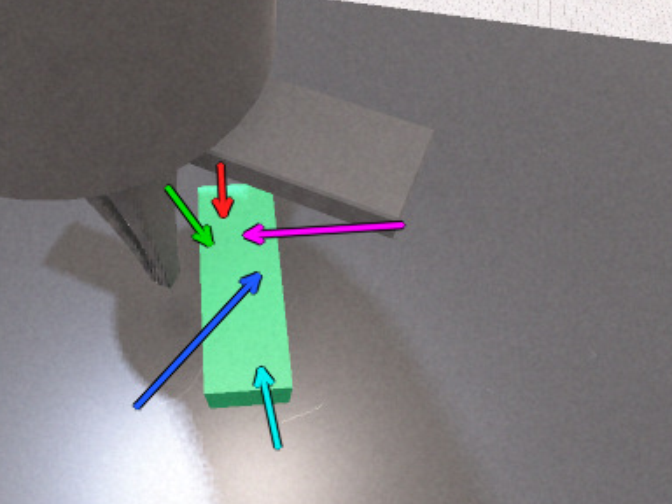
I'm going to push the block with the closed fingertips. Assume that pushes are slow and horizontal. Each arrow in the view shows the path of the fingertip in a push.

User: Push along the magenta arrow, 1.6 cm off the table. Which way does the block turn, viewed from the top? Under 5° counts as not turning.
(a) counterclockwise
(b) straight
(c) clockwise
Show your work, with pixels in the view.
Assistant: The push goes from (401, 225) to (246, 235).
In the view, it goes mostly left.
The center of mass is at (242, 290). Projected to the push's height, it's at (241, 283).
The push's line passes above the center of mass.
Pushing left, above the center of mass, turns it counterclockwise.
Answer: a
